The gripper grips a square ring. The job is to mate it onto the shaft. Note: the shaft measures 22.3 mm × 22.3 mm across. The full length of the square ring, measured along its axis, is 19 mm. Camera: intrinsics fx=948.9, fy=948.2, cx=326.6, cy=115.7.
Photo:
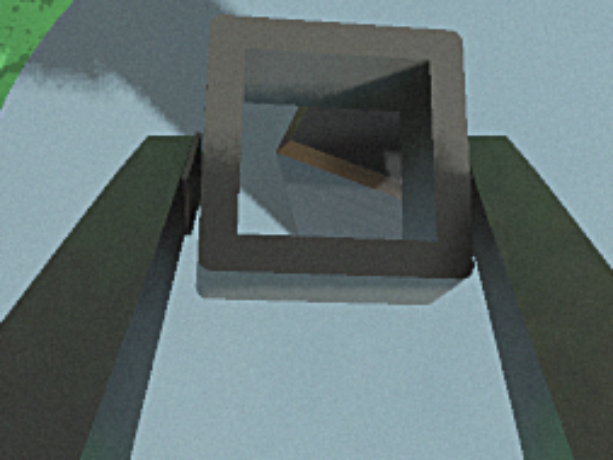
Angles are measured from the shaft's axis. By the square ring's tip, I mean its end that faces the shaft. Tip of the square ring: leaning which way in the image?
Left
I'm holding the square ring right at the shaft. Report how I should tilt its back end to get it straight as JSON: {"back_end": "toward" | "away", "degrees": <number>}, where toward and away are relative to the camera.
{"back_end": "away", "degrees": 8}
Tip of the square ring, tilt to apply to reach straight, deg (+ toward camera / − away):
8°
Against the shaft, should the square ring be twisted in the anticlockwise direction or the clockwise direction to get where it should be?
clockwise
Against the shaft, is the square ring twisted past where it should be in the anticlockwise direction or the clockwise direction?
anticlockwise
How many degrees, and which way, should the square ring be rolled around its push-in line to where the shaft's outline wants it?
24° clockwise.
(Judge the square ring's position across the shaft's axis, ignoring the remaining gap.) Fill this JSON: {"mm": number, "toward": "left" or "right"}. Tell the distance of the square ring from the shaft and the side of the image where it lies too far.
{"mm": 9, "toward": "left"}
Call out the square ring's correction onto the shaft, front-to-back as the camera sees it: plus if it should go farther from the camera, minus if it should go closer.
+15 mm
